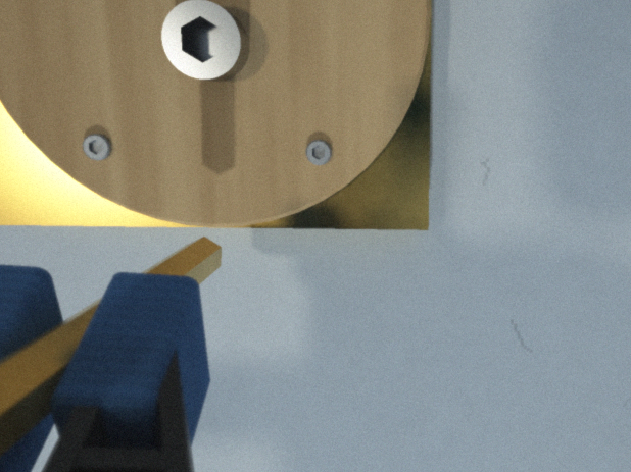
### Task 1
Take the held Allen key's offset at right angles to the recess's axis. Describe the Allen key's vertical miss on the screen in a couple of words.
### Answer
Too far down
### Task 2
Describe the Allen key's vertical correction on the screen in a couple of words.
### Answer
Move it up
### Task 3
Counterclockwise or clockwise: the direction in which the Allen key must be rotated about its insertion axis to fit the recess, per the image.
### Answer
counterclockwise
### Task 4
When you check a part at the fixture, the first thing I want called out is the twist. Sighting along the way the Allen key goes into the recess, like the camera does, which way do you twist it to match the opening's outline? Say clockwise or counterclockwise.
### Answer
counterclockwise
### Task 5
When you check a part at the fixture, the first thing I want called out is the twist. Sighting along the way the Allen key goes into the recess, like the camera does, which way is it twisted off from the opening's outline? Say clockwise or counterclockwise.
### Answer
clockwise
